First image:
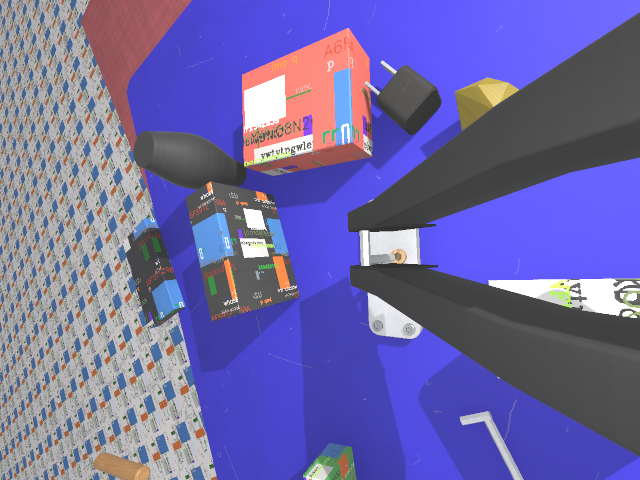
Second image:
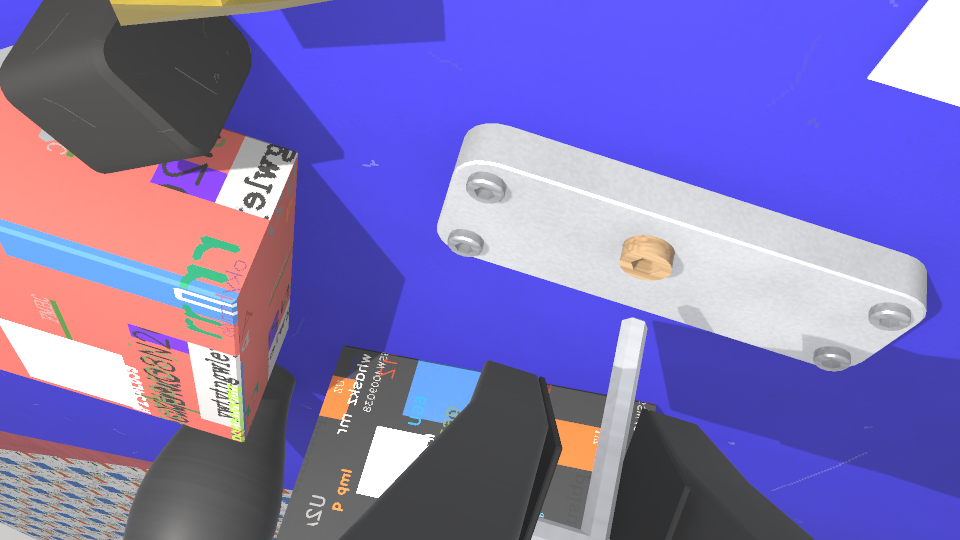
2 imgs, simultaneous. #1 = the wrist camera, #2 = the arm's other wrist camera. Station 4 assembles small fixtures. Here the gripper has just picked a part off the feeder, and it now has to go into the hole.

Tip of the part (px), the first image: (391, 257)
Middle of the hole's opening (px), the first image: (397, 256)
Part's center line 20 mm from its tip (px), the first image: (378, 259)
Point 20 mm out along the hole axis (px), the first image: (385, 258)
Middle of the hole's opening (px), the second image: (645, 266)
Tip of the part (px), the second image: (635, 322)
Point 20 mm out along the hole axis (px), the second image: (624, 381)
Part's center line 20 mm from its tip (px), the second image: (611, 445)
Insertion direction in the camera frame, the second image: [0.24, -0.84, 0.49]
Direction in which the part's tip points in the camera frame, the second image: [0.24, -0.84, 0.48]
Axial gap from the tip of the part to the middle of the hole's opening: 10.2 mm
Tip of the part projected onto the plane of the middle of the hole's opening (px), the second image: (645, 266)
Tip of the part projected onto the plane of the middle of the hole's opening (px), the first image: (397, 256)
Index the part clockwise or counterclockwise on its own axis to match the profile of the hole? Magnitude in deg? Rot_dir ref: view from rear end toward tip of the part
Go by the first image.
0°
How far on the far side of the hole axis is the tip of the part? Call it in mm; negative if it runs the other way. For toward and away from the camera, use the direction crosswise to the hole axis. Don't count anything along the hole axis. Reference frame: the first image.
0.0
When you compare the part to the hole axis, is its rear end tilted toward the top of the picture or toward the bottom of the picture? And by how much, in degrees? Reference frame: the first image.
0°
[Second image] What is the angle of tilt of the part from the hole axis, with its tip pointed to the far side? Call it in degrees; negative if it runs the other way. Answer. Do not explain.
0
